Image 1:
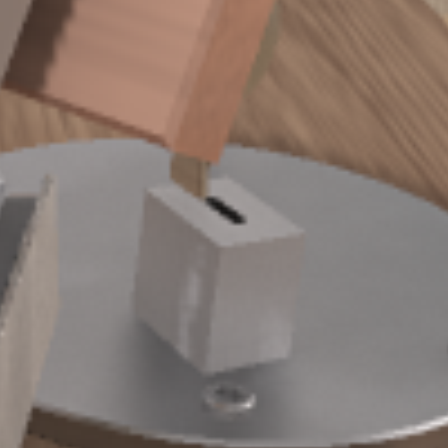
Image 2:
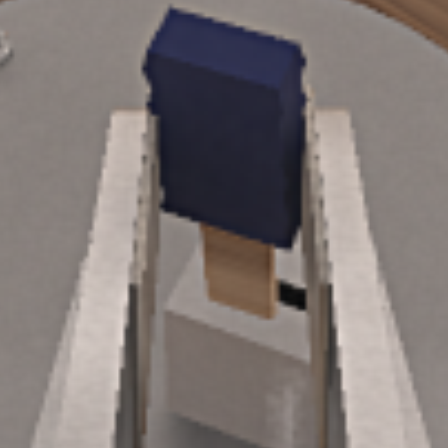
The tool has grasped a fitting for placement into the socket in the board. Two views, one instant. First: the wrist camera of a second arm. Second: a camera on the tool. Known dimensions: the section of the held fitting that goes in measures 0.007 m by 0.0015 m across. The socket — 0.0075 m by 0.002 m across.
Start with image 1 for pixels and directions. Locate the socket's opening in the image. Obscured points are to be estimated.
(224, 210)
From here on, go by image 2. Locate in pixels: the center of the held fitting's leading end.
(242, 304)
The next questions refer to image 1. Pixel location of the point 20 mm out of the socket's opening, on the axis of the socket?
(245, 57)
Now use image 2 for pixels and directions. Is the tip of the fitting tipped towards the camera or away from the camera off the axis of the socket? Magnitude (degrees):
away, 4°
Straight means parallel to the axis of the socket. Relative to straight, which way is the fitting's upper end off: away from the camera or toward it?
Its upper end is off toward the camera.
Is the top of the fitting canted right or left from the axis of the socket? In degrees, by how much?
left, 3°
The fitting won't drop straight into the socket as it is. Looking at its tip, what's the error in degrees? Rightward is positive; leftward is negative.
+3°
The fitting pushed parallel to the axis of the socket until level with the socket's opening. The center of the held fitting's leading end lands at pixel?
(242, 323)
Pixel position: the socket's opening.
(274, 289)
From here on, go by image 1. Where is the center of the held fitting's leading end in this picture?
(189, 188)
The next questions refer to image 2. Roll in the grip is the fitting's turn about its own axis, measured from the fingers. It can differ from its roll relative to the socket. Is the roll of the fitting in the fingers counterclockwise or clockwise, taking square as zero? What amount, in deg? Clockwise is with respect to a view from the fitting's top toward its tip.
clockwise, 22°
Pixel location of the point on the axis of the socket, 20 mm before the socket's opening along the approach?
(277, 150)
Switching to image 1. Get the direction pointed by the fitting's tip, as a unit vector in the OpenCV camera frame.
[-0.05, 0.97, 0.23]
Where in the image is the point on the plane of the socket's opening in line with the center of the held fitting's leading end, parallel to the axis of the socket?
(186, 211)
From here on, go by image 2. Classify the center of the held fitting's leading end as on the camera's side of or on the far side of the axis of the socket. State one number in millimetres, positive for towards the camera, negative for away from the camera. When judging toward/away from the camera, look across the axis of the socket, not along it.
4.0
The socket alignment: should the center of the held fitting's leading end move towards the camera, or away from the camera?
away
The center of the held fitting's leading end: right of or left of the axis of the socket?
left
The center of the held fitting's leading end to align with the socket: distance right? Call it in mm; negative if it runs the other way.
3.1
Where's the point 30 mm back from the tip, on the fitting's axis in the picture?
(227, 104)
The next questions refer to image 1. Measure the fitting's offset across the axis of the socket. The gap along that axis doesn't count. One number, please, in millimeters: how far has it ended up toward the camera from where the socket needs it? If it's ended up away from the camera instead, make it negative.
+1.7 mm
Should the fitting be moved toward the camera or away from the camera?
away from the camera
